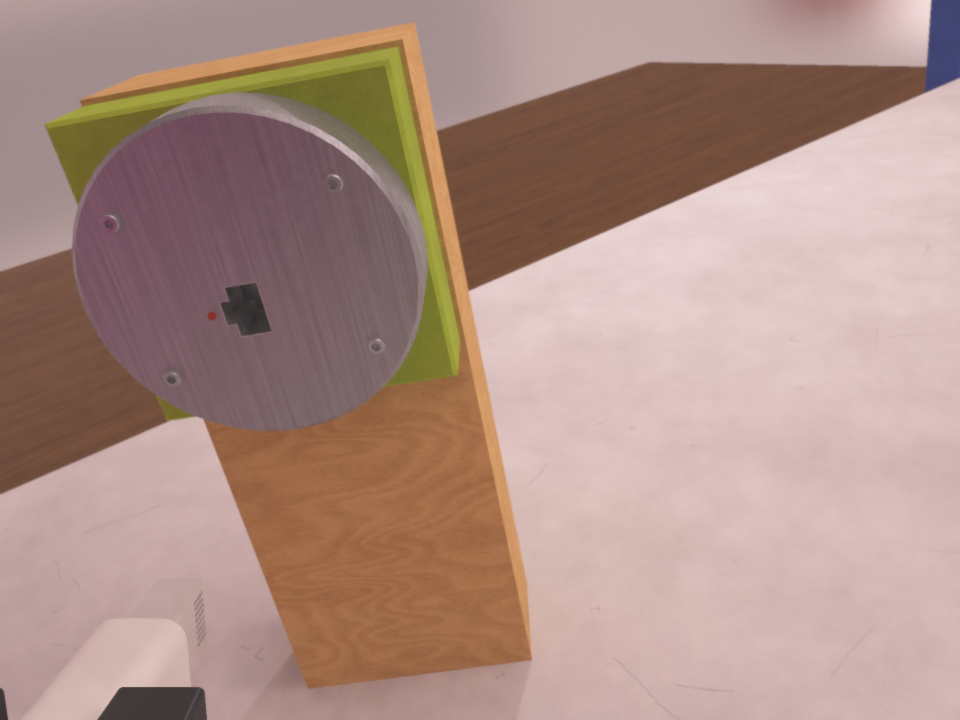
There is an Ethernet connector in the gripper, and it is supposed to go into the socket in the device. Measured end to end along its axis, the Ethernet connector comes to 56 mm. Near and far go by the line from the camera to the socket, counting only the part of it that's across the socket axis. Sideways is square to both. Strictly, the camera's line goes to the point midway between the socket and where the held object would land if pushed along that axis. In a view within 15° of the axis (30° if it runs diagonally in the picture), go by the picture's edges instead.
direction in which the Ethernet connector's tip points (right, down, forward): [0.00, -0.23, 0.97]
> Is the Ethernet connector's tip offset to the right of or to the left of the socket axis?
right
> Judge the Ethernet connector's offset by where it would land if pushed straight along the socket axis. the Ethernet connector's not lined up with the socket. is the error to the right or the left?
to the right
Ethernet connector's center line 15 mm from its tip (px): (145, 667)
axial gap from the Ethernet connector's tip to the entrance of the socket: 77 mm
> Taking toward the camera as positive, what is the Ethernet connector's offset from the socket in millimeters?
-12 mm
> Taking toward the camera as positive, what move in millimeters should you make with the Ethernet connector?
12 mm
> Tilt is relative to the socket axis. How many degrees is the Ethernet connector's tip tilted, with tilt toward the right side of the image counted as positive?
7°
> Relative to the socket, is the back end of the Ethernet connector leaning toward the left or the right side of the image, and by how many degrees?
Toward the left side, 7 degrees
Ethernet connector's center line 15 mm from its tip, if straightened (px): (149, 688)
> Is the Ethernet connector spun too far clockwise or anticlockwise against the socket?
clockwise
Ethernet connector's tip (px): (183, 611)
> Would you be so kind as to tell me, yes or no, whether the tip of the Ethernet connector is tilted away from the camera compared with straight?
Yes
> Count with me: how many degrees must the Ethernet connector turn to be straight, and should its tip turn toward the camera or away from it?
12 degrees, toward the camera.
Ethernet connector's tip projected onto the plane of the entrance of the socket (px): (286, 376)
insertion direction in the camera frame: [0.00, -0.46, 0.89]
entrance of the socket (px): (248, 309)
